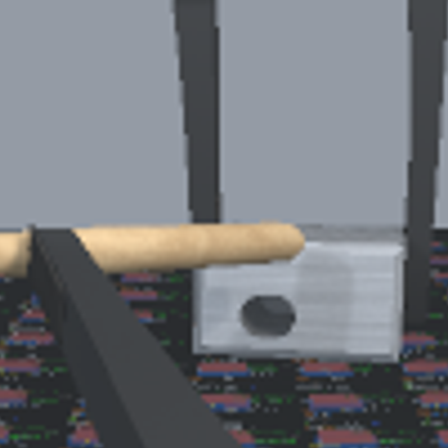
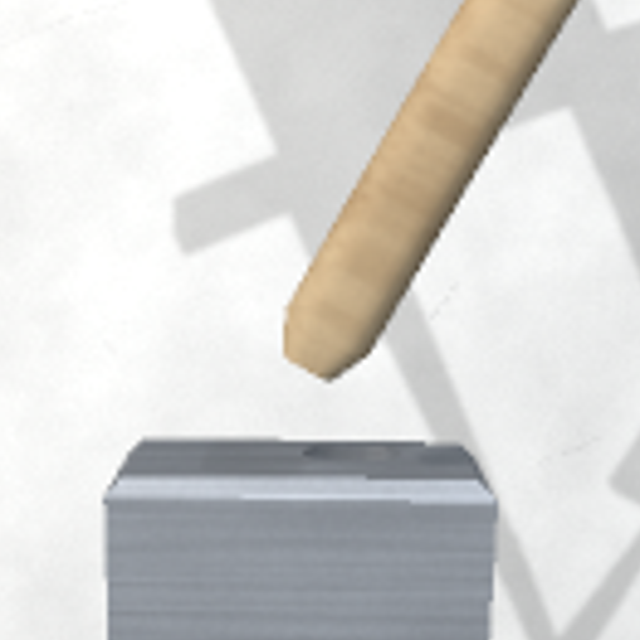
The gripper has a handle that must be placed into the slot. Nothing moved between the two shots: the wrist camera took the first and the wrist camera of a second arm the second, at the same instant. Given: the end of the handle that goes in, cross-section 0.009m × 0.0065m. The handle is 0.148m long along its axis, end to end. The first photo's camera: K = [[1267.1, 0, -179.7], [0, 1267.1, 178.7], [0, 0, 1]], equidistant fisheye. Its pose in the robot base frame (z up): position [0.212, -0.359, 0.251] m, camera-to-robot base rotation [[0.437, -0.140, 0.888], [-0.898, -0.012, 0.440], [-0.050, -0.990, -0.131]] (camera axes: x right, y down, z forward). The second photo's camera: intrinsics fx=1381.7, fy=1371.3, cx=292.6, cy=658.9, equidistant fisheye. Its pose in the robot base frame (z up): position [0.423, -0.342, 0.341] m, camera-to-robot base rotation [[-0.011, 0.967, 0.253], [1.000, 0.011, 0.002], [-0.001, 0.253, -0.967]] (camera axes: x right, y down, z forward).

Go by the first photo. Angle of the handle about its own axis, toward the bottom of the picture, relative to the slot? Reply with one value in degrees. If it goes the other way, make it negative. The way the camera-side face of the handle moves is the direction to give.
0
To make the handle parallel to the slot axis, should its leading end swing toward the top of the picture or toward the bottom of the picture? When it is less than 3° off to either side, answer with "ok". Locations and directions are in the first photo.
ok
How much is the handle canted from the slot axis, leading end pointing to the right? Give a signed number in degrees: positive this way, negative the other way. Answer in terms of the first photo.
28
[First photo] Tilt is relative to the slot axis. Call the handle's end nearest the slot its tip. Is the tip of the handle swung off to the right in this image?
Yes.
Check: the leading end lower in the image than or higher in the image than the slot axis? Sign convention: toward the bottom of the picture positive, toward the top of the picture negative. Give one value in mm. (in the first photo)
-14.5
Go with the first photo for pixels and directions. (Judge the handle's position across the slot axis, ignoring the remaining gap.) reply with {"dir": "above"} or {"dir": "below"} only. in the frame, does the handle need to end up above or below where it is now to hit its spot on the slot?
{"dir": "below"}
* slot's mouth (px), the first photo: (267, 316)
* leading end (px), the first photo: (291, 241)
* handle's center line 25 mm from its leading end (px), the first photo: (205, 245)
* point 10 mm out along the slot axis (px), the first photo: (261, 323)
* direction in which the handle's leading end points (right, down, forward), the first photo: [0.81, 0.01, 0.59]
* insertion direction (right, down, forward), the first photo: [0.44, -0.02, 0.90]
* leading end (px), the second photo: (307, 367)
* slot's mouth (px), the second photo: (351, 452)
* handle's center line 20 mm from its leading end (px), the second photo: (412, 185)
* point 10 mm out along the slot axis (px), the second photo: (353, 360)
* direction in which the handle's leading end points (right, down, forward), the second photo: [-0.48, 0.81, 0.34]
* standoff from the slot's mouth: 11.5 mm
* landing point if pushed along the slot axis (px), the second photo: (305, 484)
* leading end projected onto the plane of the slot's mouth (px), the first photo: (296, 237)
